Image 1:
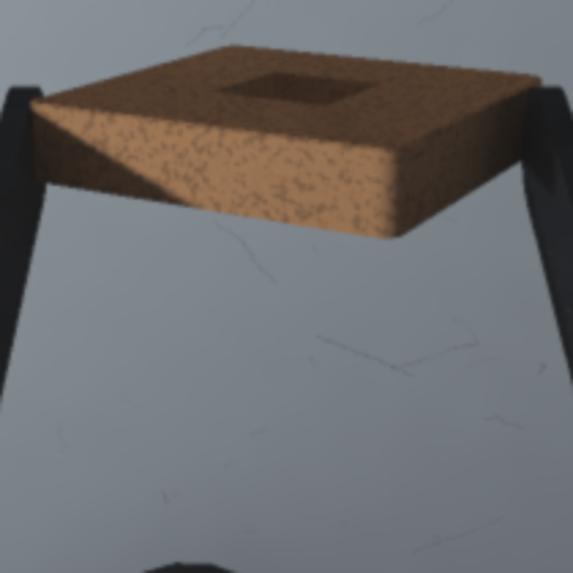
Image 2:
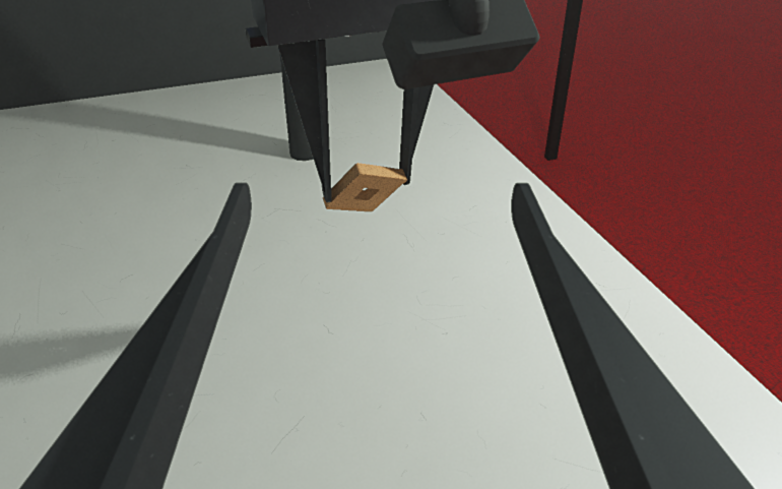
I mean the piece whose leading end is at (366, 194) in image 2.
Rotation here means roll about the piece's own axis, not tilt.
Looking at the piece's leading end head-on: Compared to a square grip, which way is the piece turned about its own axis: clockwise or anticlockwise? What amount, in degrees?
29 deg clockwise
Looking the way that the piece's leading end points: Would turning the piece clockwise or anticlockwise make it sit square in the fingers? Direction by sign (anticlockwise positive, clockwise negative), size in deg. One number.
-29
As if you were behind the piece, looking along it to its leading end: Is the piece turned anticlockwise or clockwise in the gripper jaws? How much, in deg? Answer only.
29 deg anticlockwise
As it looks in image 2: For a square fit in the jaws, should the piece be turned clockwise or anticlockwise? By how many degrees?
29 deg anticlockwise
